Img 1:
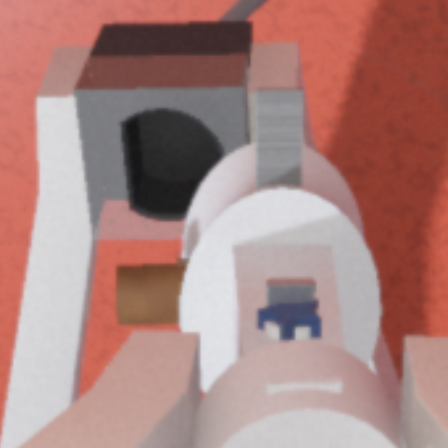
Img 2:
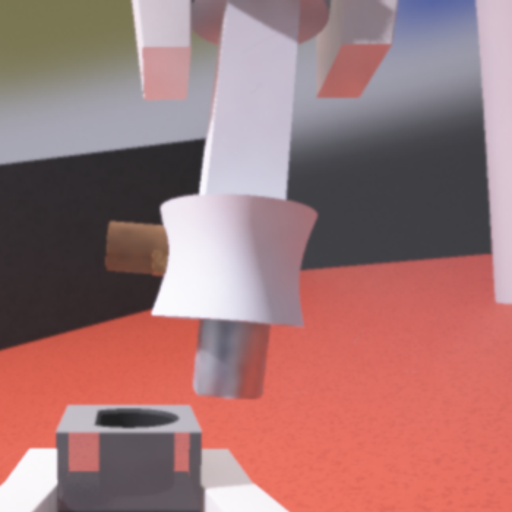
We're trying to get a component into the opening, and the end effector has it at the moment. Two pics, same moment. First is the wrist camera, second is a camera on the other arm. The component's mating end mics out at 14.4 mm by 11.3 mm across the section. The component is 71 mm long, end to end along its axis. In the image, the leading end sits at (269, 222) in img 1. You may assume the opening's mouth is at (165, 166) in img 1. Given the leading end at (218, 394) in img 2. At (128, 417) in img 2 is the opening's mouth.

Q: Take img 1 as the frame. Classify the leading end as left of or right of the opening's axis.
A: Right
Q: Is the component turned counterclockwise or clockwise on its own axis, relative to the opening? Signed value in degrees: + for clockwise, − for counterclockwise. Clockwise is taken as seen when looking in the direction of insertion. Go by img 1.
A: 2
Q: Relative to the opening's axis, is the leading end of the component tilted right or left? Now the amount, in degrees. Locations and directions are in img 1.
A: 4 degrees left
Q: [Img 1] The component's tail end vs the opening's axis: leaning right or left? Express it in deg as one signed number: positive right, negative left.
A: 4
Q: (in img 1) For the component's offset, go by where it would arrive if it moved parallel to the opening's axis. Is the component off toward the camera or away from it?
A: away
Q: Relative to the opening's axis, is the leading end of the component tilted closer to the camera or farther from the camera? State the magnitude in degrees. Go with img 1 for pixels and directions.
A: 5 degrees farther
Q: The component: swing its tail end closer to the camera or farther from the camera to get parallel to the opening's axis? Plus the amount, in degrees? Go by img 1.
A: 5 degrees farther
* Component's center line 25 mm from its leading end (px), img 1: (279, 301)
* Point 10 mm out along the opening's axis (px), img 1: (157, 197)
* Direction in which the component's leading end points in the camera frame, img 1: [-0.07, -0.47, 0.88]
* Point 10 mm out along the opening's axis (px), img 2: (128, 361)
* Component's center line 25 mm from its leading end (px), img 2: (234, 240)
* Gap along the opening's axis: 5.4 mm
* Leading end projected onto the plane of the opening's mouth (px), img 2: (218, 425)
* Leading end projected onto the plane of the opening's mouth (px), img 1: (271, 206)
